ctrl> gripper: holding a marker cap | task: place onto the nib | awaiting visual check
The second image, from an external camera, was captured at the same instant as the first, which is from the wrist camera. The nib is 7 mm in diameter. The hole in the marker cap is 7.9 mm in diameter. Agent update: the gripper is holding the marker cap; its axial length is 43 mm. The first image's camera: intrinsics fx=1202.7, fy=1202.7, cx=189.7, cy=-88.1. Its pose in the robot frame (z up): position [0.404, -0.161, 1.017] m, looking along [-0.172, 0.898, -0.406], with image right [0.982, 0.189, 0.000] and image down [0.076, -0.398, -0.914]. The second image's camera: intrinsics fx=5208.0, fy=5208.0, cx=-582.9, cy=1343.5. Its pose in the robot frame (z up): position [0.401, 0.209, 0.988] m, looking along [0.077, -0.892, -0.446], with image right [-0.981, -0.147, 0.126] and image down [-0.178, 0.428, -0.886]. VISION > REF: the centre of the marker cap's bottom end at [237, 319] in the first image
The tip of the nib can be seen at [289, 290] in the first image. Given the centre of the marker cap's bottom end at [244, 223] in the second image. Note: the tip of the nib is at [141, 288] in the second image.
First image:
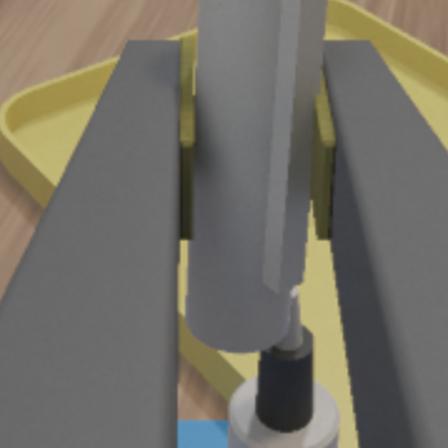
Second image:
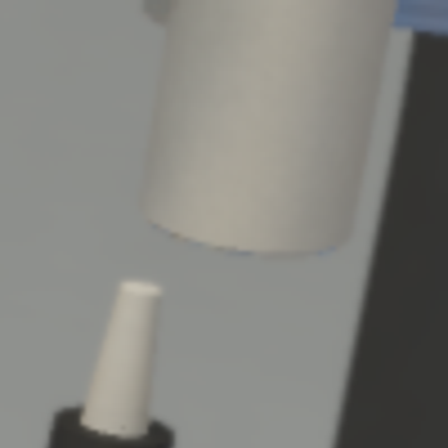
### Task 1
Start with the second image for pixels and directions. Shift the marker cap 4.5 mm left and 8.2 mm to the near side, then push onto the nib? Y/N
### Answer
No. Tilt the marker cap's upper end 3.9° to the far side, pivoting on its bottom. Then make that move, and slide it straight on.
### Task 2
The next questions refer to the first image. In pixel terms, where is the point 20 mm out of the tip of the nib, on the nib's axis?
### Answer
[295, 142]
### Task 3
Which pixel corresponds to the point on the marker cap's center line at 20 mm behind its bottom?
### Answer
[247, 157]
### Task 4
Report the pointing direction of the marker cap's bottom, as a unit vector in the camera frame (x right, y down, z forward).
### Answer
[-0.04, 0.94, 0.35]
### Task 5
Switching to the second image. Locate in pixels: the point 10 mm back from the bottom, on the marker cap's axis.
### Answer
[277, 32]
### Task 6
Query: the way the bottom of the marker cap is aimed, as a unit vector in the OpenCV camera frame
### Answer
[-0.09, 0.86, 0.50]
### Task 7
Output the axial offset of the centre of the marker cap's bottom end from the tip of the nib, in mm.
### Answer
2.2
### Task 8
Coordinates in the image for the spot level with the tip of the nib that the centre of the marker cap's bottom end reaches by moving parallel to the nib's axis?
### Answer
[235, 265]
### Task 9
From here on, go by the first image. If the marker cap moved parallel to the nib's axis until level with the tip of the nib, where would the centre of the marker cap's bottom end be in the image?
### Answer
[236, 335]
